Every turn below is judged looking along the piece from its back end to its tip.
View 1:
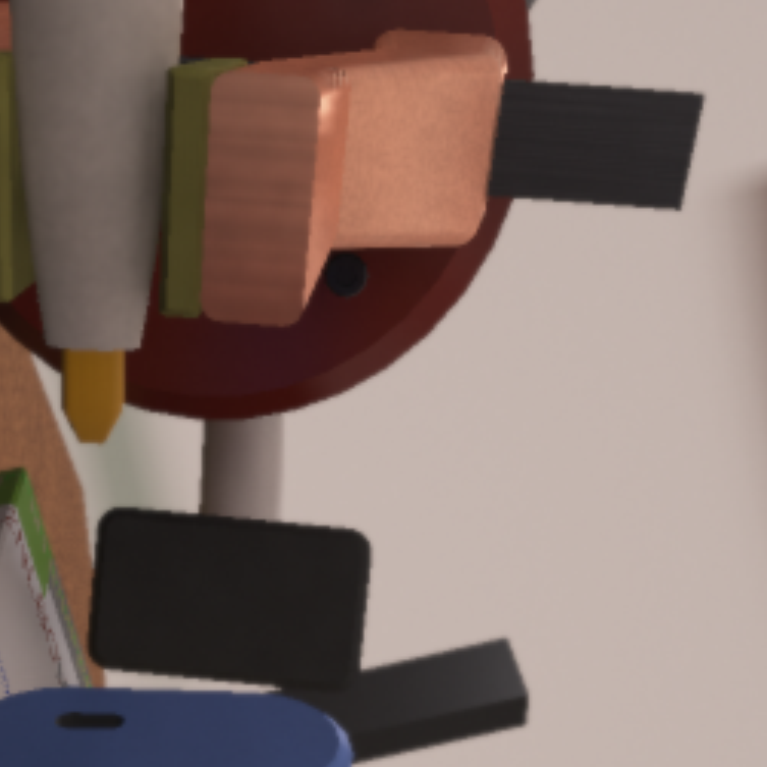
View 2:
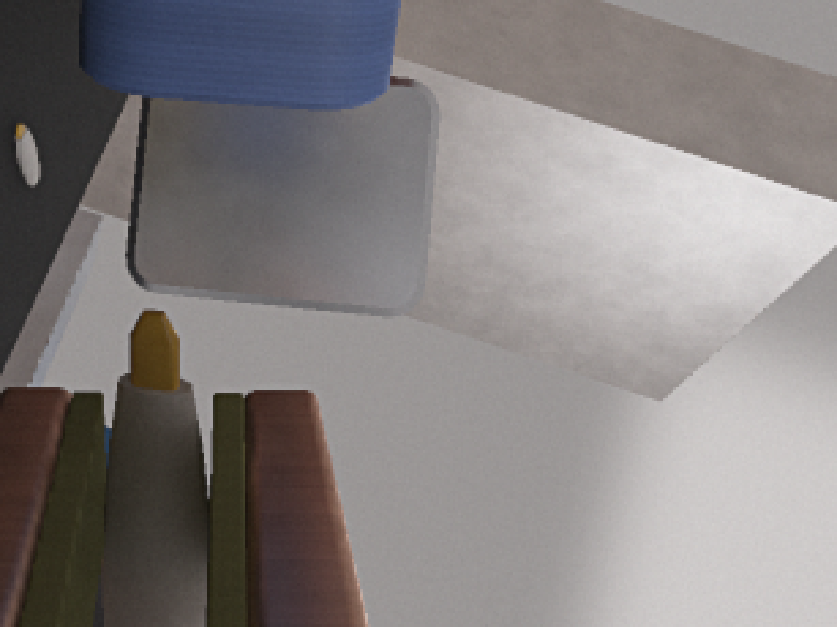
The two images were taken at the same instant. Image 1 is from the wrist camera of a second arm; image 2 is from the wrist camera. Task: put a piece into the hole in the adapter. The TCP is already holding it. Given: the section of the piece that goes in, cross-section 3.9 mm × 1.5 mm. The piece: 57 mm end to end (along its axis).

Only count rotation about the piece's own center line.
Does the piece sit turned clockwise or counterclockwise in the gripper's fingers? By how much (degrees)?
counterclockwise, 12°
